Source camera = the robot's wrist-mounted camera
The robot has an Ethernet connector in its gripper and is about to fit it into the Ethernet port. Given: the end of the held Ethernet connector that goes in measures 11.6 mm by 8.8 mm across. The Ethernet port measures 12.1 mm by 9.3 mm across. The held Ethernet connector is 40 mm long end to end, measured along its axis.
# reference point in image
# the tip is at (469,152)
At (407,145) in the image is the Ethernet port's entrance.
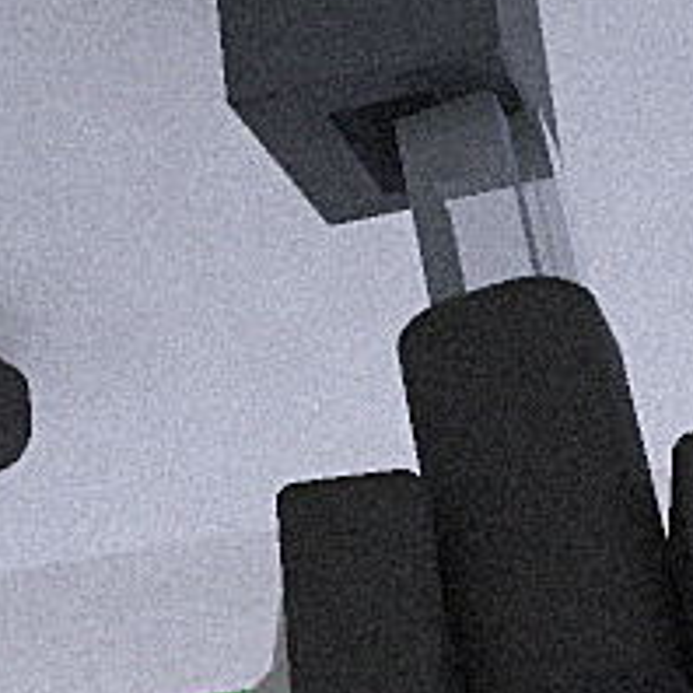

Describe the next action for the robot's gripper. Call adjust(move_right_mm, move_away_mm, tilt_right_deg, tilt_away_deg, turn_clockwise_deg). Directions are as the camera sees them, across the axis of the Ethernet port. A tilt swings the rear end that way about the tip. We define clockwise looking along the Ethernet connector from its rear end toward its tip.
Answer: adjust(-4.0, 1.1, -4, 8, 1)

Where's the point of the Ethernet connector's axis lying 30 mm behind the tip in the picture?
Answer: (557,559)

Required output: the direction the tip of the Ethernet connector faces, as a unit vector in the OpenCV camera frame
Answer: [-0.21, -0.90, 0.38]

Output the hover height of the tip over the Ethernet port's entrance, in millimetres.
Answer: 1.6 mm

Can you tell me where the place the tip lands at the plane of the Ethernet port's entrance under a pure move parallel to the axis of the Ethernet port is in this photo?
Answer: (466,130)
